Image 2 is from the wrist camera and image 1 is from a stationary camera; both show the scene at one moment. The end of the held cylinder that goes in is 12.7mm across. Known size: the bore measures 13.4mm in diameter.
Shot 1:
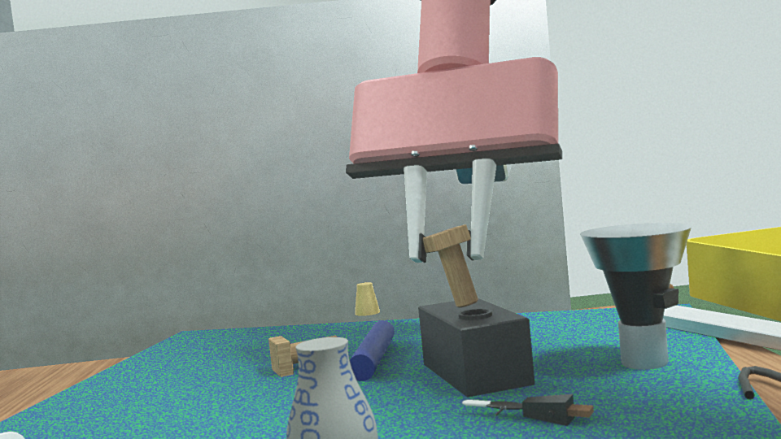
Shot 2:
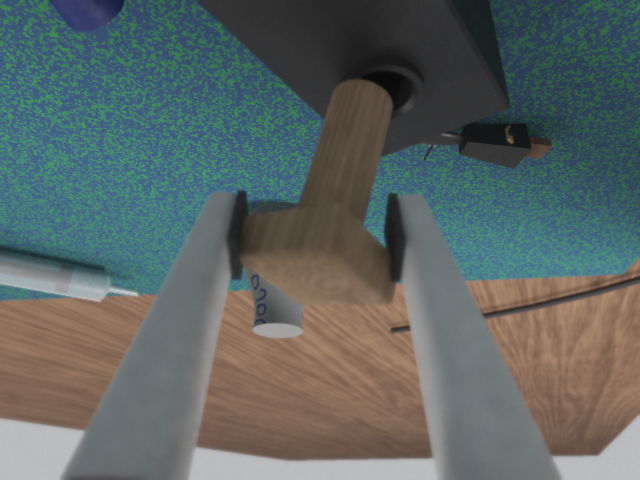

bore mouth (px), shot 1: (474, 312)
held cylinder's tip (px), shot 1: (467, 304)
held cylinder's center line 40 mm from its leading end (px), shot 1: (444, 235)
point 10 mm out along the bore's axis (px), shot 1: (473, 294)
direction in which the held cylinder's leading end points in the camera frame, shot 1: [0.32, 0.95, -0.01]
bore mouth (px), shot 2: (381, 97)
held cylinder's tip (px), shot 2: (363, 98)
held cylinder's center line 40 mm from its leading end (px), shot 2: (315, 268)
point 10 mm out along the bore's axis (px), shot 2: (383, 133)
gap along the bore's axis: 3.5 mm
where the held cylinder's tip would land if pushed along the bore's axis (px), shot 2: (362, 85)
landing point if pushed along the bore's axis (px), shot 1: (468, 310)

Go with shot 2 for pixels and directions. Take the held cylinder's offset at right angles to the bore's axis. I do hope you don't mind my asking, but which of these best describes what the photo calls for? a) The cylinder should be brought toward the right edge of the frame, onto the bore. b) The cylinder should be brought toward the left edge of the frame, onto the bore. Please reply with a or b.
a

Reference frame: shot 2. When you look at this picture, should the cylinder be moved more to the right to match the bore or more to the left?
right

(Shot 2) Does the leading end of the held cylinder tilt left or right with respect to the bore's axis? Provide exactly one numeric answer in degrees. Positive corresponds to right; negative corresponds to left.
+13.6

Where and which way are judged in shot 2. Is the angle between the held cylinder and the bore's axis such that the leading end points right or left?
right

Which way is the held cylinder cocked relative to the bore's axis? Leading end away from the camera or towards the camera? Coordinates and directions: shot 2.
away

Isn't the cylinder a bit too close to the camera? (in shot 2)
Yes

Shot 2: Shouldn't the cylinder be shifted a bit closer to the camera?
No

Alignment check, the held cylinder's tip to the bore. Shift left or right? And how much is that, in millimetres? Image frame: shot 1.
right, 3.3 mm

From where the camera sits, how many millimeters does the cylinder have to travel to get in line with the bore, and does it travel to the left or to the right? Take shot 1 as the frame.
3.3 mm, to the right
